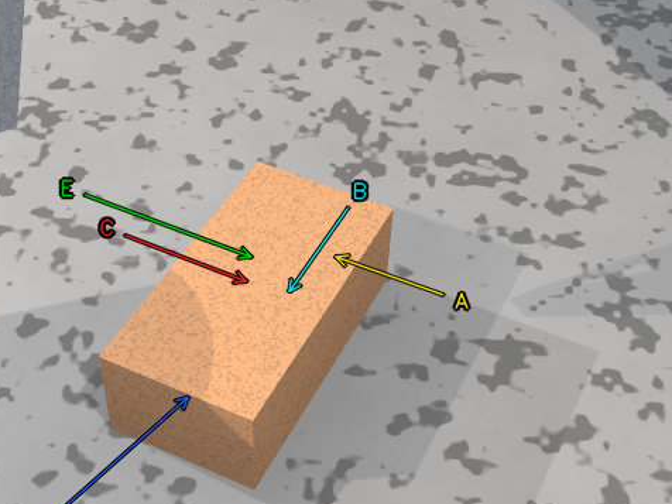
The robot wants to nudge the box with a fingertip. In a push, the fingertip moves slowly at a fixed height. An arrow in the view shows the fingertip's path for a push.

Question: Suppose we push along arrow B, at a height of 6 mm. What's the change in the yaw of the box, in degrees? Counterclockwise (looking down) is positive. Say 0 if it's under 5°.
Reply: 0
